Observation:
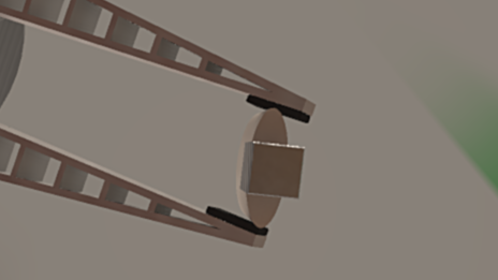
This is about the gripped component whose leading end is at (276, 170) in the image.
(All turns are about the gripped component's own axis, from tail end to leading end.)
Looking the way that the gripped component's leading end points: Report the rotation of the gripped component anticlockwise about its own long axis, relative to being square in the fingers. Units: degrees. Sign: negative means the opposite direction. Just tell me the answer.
-14
